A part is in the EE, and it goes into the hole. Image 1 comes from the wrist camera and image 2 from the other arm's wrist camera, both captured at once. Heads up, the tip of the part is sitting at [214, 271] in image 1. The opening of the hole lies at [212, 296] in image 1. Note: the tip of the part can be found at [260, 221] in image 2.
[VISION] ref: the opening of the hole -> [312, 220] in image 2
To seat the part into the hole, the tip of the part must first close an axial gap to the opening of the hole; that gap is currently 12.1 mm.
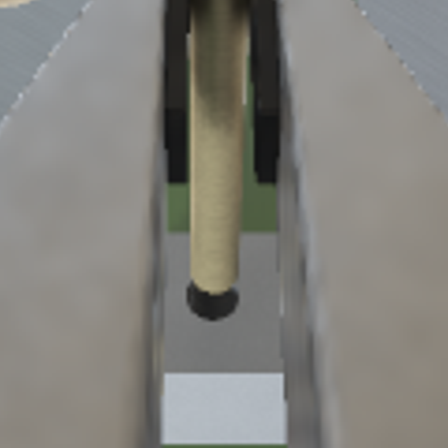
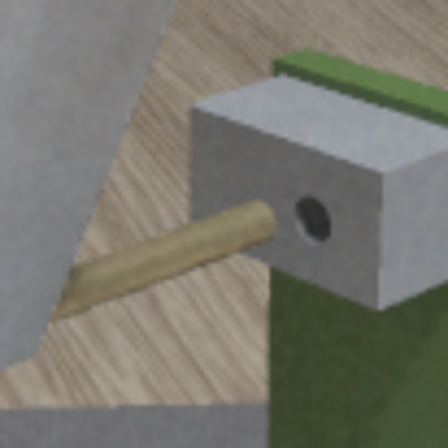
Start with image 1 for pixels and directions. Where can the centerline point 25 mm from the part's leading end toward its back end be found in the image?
[216, 169]

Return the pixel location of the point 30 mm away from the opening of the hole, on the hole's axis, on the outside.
[214, 180]

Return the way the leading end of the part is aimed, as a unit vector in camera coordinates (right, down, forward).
[0.00, 0.75, 0.66]

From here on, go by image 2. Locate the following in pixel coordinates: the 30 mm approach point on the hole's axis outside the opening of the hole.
[180, 270]

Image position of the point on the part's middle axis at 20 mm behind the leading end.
[169, 255]

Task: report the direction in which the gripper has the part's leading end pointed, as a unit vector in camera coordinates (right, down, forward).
[0.74, -0.27, 0.61]

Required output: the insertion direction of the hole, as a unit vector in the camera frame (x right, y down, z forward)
[0.74, -0.27, 0.61]

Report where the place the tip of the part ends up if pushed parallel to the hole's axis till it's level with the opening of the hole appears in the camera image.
[312, 201]

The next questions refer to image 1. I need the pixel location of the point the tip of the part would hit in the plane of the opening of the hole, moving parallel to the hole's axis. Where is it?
[214, 314]

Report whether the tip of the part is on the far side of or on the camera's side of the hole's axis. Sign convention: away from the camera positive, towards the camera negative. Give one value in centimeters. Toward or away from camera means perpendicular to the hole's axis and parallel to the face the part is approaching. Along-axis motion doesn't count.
-0.3

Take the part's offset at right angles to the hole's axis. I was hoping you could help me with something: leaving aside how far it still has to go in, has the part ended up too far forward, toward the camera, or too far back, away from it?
forward
